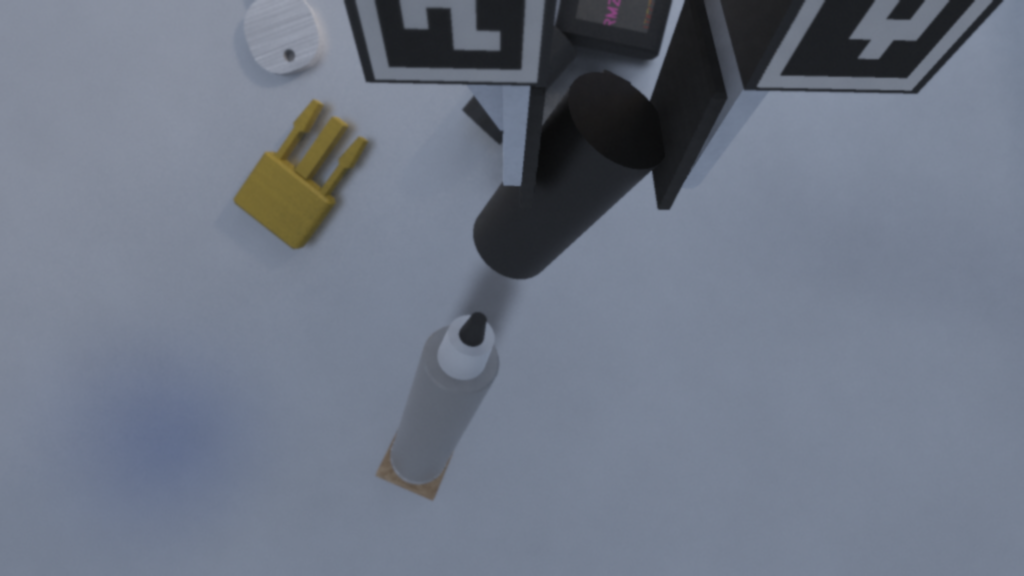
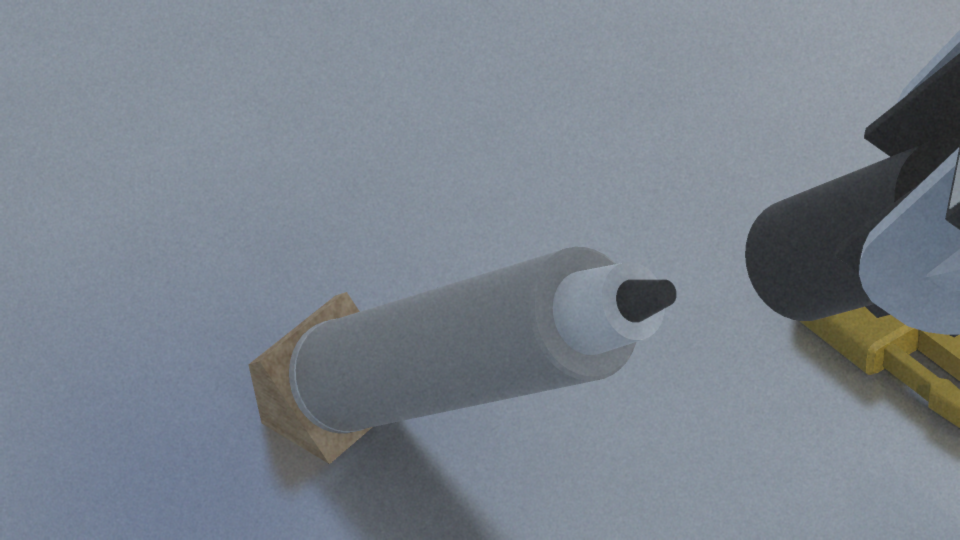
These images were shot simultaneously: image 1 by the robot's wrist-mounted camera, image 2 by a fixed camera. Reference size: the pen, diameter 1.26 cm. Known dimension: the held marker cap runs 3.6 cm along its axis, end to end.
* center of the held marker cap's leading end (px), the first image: (511, 241)
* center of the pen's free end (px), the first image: (478, 318)
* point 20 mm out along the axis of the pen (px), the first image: (501, 266)
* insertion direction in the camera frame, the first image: [-0.28, 0.57, 0.77]
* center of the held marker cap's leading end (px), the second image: (799, 259)
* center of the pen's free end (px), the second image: (666, 292)
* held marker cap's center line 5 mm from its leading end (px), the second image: (819, 253)
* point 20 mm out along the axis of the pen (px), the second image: (760, 268)
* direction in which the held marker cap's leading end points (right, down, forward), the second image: [-0.34, 0.16, 0.93]
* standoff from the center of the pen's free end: 27 mm
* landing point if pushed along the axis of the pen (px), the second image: (667, 293)
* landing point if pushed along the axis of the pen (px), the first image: (478, 317)
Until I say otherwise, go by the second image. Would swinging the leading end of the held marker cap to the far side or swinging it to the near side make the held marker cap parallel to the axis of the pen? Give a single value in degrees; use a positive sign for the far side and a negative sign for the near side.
-13
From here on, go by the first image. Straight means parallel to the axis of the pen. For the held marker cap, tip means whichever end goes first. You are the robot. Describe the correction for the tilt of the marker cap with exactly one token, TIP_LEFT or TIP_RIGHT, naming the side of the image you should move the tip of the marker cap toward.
TIP_RIGHT
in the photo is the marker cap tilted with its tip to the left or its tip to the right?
left
